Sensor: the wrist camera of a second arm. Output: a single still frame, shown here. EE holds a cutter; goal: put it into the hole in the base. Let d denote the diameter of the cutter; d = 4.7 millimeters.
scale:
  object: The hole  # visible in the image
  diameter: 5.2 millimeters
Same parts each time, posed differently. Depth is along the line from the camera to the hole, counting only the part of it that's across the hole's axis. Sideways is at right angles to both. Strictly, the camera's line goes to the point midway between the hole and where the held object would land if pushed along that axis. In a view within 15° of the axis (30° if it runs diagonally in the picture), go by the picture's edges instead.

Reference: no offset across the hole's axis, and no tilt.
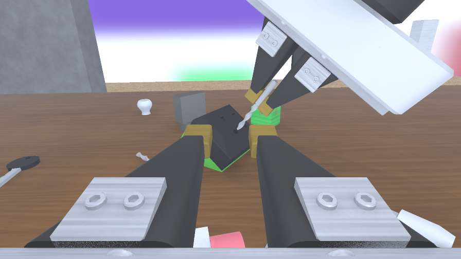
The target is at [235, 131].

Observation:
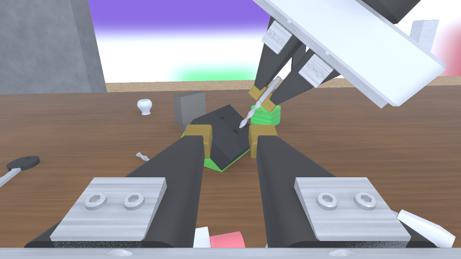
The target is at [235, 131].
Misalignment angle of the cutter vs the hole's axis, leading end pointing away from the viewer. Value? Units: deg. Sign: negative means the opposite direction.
-11.2
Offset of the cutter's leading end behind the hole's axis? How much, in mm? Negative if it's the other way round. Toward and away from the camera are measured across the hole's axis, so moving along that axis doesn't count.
+3.4
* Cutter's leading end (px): [240, 127]
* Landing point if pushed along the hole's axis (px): [237, 130]
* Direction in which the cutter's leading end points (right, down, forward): [-0.55, 0.71, 0.43]

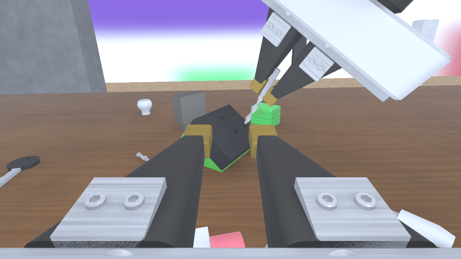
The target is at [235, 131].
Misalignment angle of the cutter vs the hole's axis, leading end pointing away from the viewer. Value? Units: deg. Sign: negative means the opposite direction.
-5.4
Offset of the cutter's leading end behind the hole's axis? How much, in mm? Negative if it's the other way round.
+8.1
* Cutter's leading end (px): [245, 122]
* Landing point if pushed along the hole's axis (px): [240, 128]
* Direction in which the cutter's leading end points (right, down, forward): [-0.43, 0.74, 0.51]

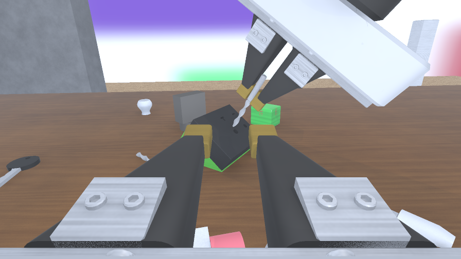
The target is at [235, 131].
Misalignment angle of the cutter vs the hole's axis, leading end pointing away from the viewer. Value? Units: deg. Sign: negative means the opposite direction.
-0.2
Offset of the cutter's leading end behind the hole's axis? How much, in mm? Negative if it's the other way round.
+4.6
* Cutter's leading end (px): [233, 125]
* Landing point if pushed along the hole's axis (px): [233, 125]
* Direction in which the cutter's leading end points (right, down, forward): [-0.42, 0.69, 0.59]

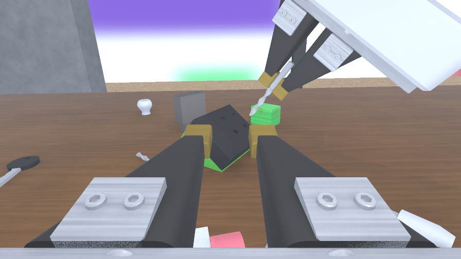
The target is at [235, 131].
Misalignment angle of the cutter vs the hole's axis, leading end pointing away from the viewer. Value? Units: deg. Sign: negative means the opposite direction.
0.0
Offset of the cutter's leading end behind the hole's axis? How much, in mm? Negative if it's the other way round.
+4.3
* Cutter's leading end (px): [250, 114]
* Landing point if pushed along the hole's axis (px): [238, 129]
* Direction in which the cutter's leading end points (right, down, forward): [-0.49, 0.64, 0.59]

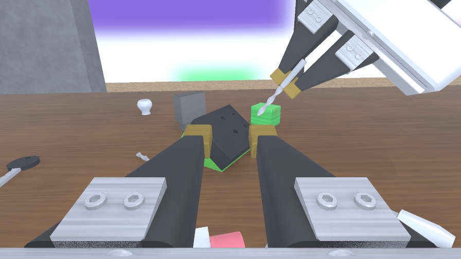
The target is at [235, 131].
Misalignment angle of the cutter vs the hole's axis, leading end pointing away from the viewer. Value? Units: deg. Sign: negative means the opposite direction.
-5.4
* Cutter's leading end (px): [258, 114]
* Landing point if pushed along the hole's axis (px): [241, 134]
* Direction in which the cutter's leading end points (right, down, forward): [-0.54, 0.67, 0.52]

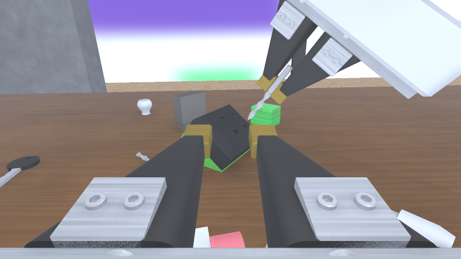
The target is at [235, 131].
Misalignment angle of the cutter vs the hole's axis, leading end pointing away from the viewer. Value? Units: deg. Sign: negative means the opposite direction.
0.0
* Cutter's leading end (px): [248, 118]
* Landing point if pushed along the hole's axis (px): [237, 132]
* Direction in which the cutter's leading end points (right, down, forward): [-0.49, 0.64, 0.59]

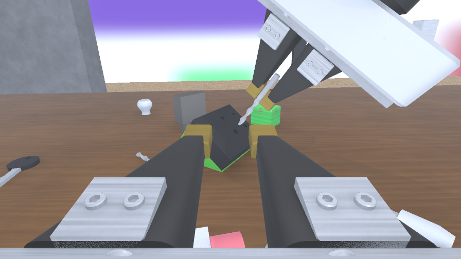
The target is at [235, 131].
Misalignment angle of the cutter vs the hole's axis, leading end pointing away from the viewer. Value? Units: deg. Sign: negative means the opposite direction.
0.0
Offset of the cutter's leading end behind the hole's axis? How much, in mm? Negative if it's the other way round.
+0.7
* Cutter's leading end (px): [239, 123]
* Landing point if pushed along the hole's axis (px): [234, 130]
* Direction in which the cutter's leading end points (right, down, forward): [-0.49, 0.64, 0.59]
